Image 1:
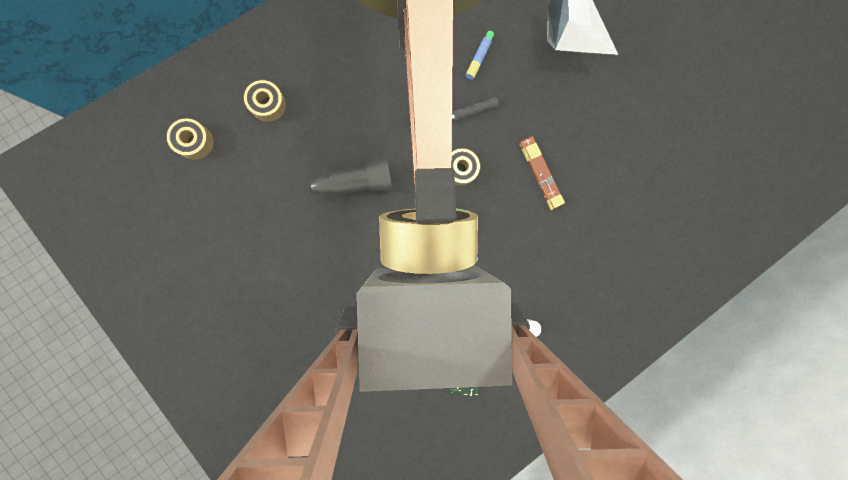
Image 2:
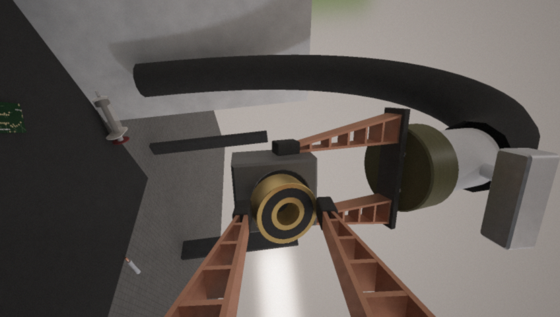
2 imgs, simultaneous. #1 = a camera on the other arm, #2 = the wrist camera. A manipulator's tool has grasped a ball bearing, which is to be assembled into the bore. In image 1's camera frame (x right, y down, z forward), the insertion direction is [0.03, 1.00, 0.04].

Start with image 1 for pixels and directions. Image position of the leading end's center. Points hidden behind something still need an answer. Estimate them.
(428,258)
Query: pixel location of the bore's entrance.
(429,275)
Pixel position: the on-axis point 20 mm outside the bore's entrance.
(428,225)
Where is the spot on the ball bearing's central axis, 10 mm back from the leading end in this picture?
(428,235)
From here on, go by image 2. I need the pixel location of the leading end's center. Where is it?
(278,202)
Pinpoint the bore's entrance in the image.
(281,197)
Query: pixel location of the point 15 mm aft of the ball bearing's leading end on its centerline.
(286,211)
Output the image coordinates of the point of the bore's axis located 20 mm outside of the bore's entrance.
(286,211)
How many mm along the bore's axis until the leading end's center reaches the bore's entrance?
6.5 mm
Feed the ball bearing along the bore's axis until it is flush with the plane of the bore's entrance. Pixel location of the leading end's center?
(277,198)
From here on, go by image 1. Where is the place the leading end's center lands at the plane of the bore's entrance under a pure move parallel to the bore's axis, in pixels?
(429,274)
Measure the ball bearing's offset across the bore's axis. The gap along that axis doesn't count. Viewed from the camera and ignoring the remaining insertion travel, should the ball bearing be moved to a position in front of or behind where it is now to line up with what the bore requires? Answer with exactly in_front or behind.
in_front
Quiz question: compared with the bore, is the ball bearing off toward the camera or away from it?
Away from it
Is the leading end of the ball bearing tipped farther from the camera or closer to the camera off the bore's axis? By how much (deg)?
farther, 11°
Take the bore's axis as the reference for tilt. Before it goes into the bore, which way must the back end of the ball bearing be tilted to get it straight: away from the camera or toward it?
The back end must be tilted 11° away from the camera.
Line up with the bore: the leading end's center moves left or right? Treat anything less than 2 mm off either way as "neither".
neither
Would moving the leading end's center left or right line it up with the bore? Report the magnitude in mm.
0.0 mm
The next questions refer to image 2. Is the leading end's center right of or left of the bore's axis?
left
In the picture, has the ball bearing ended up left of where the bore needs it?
Yes
